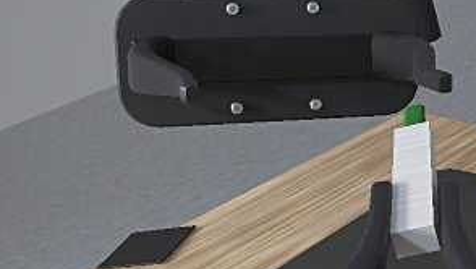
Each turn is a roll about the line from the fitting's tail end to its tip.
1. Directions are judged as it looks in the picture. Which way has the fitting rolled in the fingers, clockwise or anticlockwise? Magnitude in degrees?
14° anticlockwise
